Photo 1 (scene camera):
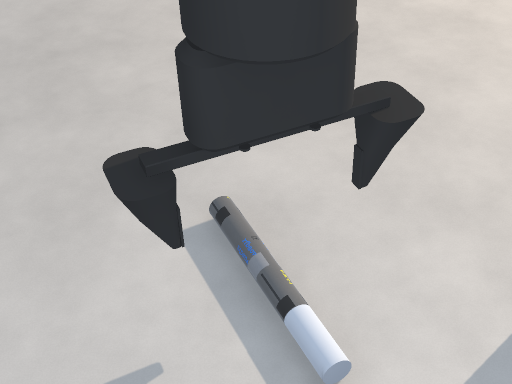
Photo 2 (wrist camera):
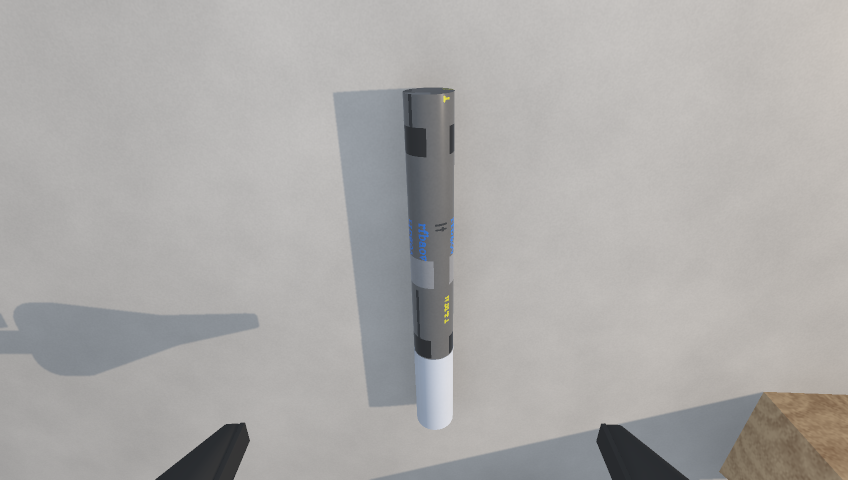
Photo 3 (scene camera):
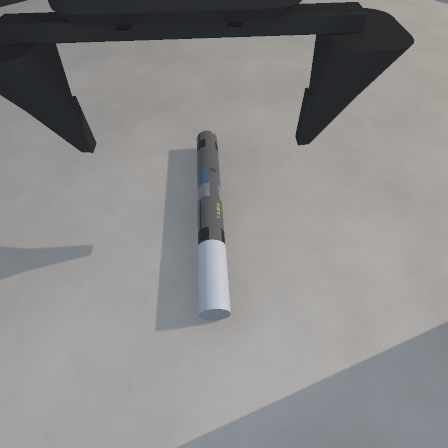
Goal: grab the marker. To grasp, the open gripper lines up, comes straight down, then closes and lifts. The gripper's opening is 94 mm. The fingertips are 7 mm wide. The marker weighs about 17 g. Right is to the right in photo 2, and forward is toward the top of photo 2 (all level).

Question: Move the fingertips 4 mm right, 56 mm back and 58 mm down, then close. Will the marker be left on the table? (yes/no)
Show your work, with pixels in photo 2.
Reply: Open fingertips: (329, 407) and (537, 407)
Their height above the table: 8 mm
Way in: clear.
The fingers overlap it by 9 mm from their tips.
Width at the pads: 15 mm
Once gripped, the pads press on it head-on.
Weight: about 17 g
Center of mass: (432, 285), 66 mm horizontally from the middle of where it's gripped
The pads can hold that.
Answer: no

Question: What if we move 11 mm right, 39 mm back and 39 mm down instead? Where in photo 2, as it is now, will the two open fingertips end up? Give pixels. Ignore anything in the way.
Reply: (332, 414) and (572, 415)

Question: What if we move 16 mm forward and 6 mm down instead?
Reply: (244, 368) and (601, 369)

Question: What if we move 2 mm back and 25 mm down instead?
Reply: (277, 368) and (569, 369)

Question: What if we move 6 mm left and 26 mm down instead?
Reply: (259, 363) and (550, 363)

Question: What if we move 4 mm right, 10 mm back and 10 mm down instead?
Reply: (279, 424) and (592, 424)

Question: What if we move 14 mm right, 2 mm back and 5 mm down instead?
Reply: (307, 420) and (640, 421)
